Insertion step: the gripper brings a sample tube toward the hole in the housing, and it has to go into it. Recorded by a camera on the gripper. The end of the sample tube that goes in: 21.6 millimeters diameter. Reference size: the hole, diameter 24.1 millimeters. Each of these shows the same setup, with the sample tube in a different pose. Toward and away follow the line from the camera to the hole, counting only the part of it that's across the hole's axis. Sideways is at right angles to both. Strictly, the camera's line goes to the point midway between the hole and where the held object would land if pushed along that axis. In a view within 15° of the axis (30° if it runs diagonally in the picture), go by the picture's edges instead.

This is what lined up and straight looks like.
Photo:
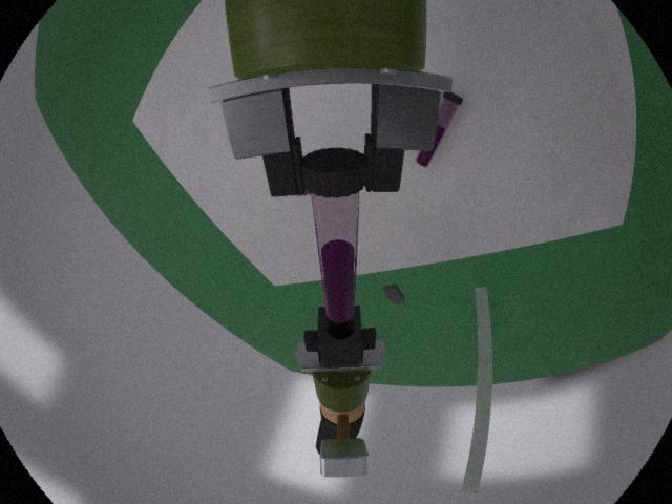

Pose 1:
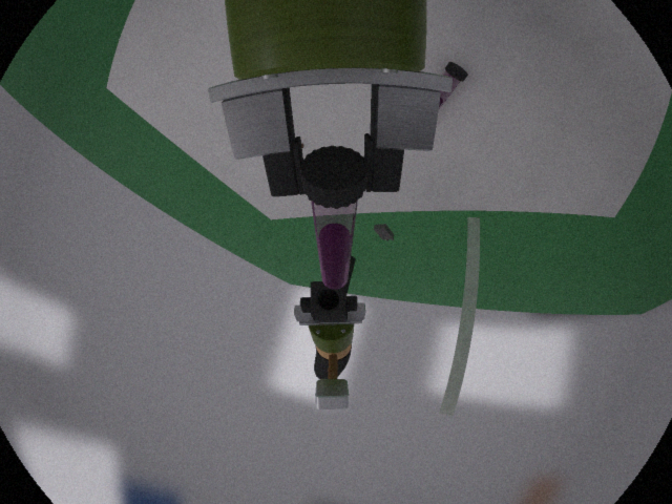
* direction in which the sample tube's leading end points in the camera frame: [0.01, 0.45, 0.89]

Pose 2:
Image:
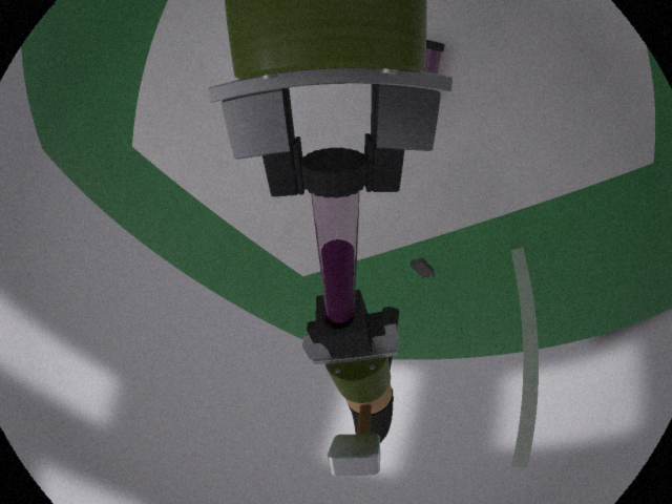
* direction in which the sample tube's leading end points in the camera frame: [0.04, 0.69, 0.72]

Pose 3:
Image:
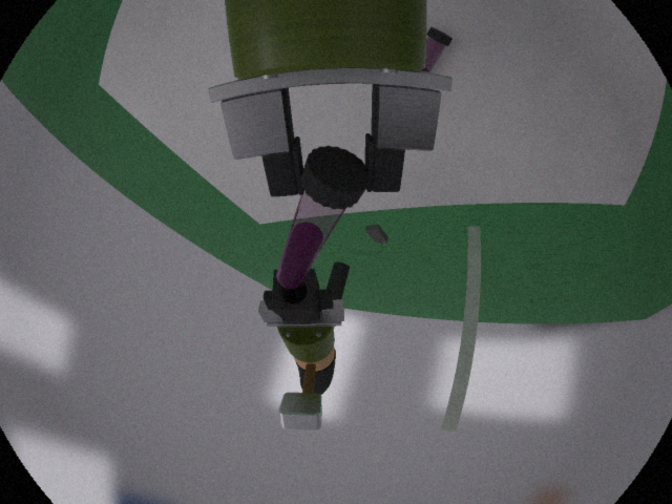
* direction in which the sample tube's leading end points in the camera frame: [-0.32, 0.44, 0.84]
